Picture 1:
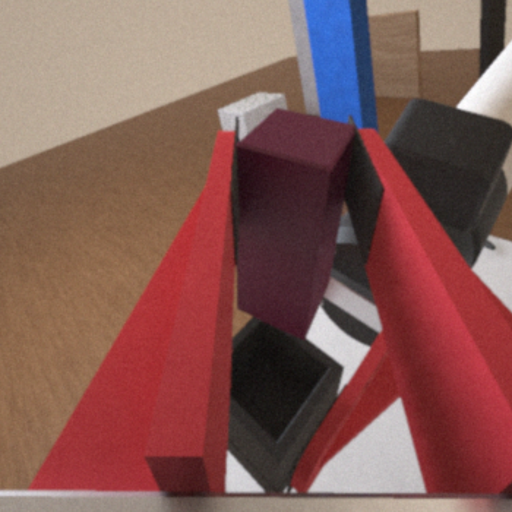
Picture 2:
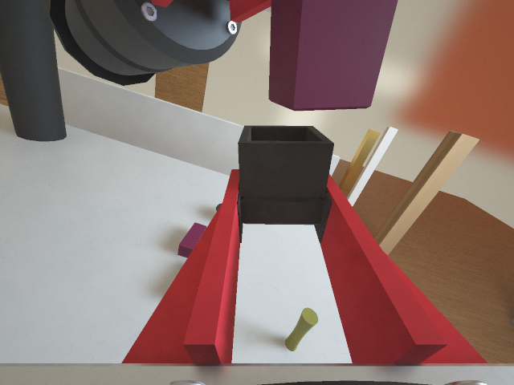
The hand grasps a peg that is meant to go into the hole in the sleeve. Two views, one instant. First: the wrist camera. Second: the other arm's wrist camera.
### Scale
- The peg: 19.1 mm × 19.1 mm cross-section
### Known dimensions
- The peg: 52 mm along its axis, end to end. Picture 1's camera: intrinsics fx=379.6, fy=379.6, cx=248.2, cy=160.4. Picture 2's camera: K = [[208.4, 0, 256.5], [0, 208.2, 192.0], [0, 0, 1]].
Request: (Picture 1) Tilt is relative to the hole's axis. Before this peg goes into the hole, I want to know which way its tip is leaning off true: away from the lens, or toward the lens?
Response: Toward the lens
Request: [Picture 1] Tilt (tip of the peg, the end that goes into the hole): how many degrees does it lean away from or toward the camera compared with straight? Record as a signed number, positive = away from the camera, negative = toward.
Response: -1.9°
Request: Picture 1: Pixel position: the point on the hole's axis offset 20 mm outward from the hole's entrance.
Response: (271, 327)
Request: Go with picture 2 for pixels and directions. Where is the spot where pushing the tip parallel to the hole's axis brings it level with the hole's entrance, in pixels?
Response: (309, 143)
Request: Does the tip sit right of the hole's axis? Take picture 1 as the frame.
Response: Yes
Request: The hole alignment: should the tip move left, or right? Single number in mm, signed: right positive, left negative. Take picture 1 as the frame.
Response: -2.8
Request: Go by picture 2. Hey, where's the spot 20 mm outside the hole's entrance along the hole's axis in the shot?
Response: (285, 65)
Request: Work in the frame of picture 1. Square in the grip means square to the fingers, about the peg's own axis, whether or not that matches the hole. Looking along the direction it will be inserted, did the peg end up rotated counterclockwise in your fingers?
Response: No
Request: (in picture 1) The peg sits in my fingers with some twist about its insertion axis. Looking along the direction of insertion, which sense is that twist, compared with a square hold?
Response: Clockwise
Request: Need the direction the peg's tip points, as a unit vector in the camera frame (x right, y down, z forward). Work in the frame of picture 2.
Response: [0.00, 0.87, 0.50]
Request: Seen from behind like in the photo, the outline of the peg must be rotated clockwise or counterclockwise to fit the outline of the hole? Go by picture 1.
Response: clockwise
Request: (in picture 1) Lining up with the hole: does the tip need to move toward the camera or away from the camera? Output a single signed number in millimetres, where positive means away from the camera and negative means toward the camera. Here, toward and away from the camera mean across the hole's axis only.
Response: -15.1
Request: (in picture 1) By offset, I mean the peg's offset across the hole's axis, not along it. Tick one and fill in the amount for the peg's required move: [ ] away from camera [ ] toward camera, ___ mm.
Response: Toward camera, 15.1 mm
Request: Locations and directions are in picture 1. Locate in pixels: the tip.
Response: (284, 298)
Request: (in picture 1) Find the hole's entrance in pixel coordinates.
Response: (270, 371)
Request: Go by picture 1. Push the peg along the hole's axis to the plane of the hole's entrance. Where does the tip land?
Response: (282, 319)
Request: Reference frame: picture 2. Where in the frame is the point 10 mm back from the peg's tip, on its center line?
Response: (319, 59)
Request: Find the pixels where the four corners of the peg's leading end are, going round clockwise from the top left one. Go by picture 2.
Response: (271, 101), (327, 99), (366, 108), (294, 111)
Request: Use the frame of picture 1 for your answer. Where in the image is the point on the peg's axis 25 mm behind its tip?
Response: (290, 230)
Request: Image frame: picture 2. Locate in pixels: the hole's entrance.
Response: (281, 132)
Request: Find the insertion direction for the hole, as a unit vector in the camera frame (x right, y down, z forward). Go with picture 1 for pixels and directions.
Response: [0.02, 0.82, 0.57]
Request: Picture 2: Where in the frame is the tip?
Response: (313, 104)
